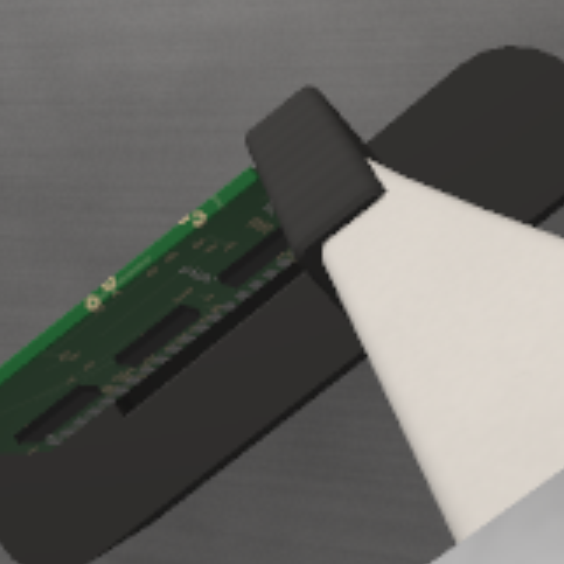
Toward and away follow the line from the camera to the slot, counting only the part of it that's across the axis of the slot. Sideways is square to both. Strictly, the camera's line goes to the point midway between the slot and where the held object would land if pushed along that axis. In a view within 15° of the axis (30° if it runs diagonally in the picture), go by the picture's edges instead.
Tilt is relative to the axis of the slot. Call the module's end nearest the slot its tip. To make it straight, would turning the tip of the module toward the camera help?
Yes

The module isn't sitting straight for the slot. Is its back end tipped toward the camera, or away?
Toward

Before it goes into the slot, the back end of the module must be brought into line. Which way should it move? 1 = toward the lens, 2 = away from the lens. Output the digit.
2

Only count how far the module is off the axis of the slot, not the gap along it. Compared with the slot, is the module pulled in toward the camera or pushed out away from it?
Pulled in

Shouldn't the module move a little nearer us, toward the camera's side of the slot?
No

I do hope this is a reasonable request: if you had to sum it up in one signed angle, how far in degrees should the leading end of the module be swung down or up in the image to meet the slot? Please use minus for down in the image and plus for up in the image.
+8°

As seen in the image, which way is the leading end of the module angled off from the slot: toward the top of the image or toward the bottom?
bottom

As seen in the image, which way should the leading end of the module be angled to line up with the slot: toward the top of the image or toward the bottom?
top
